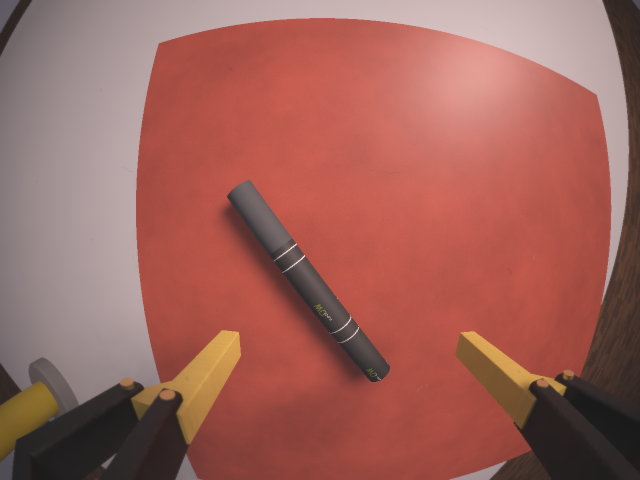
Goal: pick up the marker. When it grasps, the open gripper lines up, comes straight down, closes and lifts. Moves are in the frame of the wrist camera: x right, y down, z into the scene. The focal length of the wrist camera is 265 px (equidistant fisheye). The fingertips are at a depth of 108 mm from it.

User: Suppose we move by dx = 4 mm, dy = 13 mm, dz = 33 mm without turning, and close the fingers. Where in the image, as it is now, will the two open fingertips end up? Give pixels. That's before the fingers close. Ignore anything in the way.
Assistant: [265, 344] and [435, 344]

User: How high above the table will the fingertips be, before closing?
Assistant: 16 mm

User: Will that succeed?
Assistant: No

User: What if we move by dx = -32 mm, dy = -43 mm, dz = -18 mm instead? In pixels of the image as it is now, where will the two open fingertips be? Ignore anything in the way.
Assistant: [149, 249] and [412, 259]

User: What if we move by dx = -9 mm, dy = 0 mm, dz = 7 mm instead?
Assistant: [226, 337] and [435, 341]

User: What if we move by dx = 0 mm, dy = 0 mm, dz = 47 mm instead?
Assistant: [261, 316] and [423, 318]

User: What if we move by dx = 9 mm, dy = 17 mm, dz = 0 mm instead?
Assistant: [262, 378] and [467, 372]
